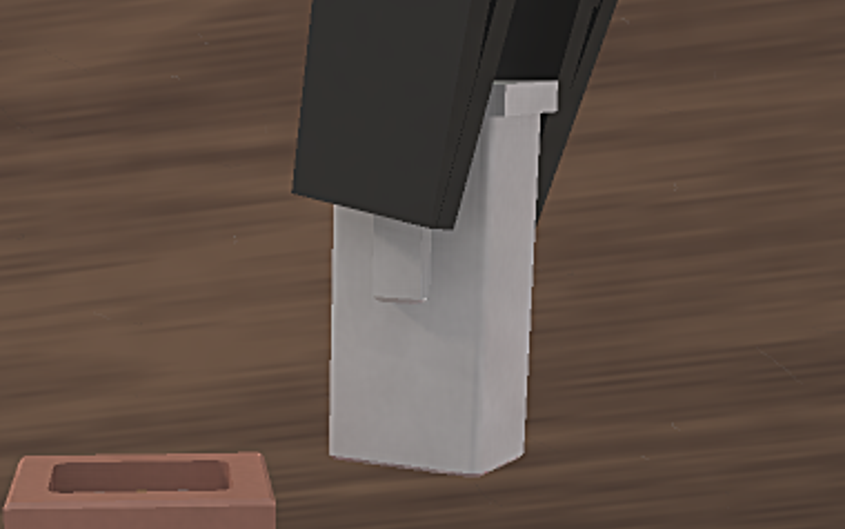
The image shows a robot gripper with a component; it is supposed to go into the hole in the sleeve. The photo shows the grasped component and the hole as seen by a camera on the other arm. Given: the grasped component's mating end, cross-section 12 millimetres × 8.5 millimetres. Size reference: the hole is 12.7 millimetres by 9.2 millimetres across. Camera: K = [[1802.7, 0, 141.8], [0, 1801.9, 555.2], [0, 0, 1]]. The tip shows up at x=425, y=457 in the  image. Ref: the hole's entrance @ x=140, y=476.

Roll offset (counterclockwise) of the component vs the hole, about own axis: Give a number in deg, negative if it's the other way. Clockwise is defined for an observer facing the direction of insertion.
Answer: -33
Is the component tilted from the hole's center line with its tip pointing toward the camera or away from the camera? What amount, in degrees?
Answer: 0 degrees
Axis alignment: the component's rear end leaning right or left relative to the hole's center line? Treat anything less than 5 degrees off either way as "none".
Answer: none
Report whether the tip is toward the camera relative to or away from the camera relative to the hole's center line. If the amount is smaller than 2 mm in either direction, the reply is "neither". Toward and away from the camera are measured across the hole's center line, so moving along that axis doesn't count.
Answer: away
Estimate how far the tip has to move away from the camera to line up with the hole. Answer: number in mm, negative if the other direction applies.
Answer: -4.9
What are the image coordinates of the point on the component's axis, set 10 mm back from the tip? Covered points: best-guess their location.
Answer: x=430, y=319
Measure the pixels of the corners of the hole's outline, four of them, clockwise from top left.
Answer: x=54, y=462, x=228, y=460, x=233, y=490, x=46, y=493
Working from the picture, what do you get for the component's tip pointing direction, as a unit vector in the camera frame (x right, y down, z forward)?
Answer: [0.01, 0.96, 0.27]
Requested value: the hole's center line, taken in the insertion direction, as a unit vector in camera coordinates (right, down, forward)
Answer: [0.02, 0.96, 0.27]
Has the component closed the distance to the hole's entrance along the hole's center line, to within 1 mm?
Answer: yes
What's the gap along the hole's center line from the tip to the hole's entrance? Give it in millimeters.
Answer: 0.2 mm
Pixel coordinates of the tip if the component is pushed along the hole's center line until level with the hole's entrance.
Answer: x=425, y=460
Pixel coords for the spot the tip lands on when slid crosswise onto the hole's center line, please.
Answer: x=140, y=473
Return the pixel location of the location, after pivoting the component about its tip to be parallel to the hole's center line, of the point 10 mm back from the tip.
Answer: x=429, y=319
